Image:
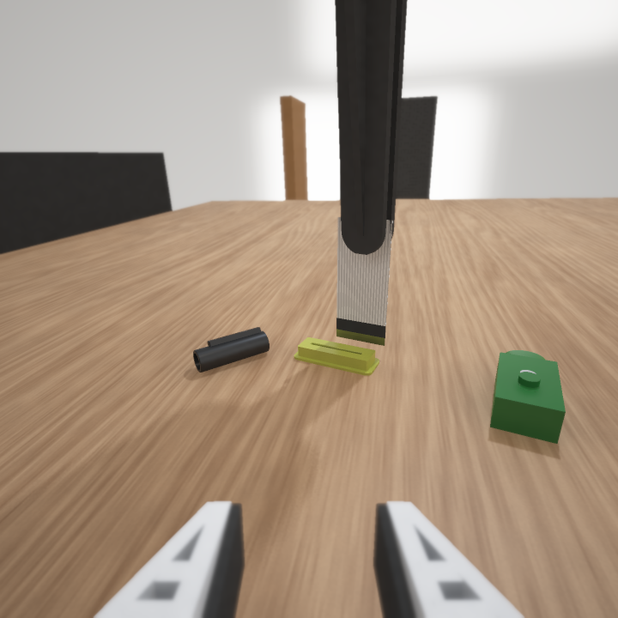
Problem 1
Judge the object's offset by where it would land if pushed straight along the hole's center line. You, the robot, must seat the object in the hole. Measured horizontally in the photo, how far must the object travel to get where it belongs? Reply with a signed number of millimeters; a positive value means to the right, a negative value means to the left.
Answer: -11.3 mm
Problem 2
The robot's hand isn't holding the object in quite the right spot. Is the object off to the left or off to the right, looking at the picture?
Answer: It's off to the right.
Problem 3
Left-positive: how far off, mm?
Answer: -11.3 mm
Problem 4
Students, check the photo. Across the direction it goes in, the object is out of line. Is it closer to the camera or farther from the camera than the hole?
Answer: Farther
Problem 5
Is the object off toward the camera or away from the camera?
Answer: away from the camera
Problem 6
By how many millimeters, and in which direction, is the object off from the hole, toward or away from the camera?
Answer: 7.5 mm away from the camera
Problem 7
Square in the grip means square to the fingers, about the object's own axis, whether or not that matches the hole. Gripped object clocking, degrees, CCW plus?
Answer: +13°
